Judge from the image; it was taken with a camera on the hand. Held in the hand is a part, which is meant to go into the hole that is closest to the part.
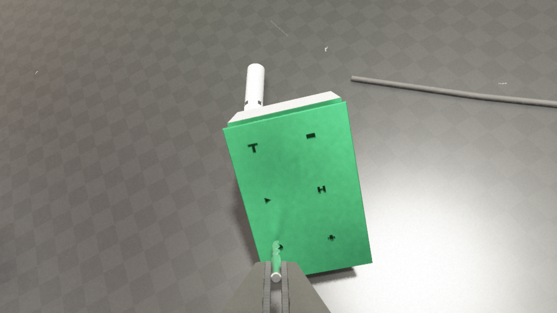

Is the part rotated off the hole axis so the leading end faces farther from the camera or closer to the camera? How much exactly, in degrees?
20.1 degrees farther

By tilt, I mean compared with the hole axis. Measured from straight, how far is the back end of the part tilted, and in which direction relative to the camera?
20.1°, toward the camera

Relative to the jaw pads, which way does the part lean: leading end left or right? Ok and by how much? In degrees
0.0 degrees

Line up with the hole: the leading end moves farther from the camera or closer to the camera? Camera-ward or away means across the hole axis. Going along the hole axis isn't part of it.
Farther

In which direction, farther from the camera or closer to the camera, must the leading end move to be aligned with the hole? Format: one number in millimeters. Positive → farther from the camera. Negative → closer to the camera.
+3.7

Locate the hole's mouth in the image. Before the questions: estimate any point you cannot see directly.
(279, 247)

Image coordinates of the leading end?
(276, 243)

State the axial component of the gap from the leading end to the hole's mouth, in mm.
1.6

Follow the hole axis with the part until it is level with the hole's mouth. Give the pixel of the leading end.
(276, 241)
